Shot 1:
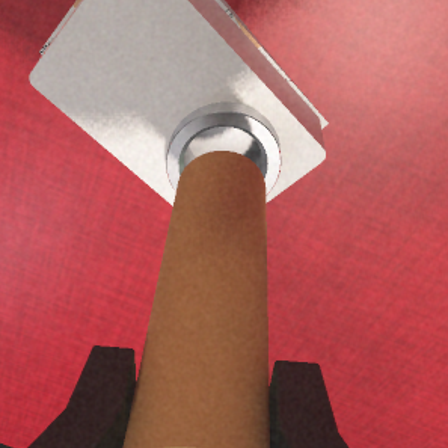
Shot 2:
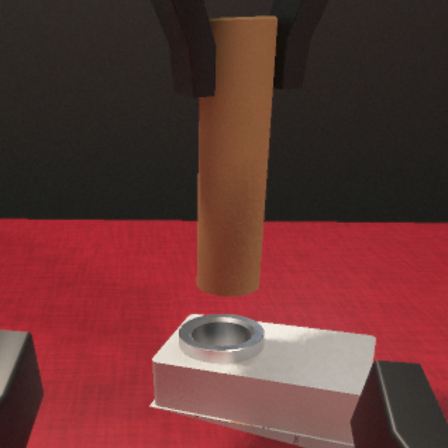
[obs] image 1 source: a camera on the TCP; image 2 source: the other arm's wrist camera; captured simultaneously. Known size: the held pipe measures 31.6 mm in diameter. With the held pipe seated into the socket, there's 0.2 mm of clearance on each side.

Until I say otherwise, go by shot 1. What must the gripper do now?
Swing the held pipe's back end 3° to the far side, pivoting on its tip. Shift the held pipe 8 mm to the far side. Then push it straight in.
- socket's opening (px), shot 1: (222, 166)
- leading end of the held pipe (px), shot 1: (221, 192)
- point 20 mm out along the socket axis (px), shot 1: (220, 194)
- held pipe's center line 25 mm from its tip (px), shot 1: (217, 231)
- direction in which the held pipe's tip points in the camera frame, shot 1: [0.14, -0.70, 0.70]
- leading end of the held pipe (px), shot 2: (227, 283)
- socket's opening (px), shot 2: (221, 330)
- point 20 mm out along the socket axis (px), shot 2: (220, 297)
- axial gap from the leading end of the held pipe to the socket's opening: 30 mm
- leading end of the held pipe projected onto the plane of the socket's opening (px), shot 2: (227, 336)
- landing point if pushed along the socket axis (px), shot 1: (223, 149)
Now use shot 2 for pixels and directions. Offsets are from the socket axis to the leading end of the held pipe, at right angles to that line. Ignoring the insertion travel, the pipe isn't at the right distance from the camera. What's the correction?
Move it farther from the camera.
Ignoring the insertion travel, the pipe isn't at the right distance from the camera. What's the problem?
It's too close to the camera.
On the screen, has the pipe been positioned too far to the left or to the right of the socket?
It has been positioned too far to the right.
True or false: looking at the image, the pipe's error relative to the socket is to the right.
True
